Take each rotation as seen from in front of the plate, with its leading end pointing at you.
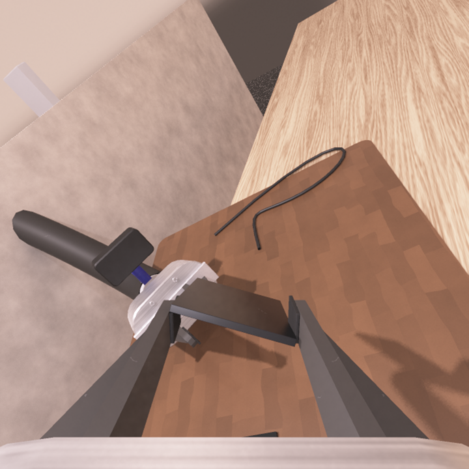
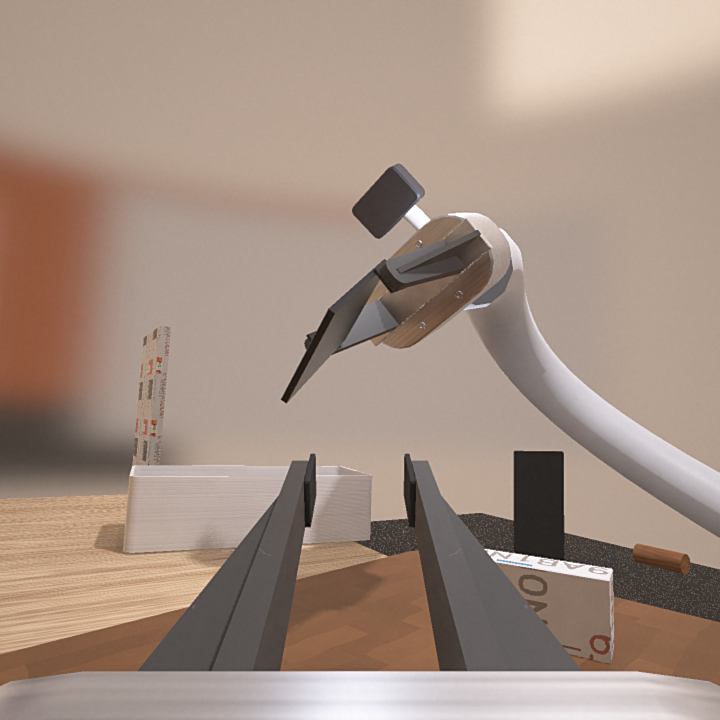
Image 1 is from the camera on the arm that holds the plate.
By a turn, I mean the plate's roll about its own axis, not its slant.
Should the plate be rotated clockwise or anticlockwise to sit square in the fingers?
clockwise
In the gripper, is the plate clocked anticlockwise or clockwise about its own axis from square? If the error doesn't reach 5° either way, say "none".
anticlockwise
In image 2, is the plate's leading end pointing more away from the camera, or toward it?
toward
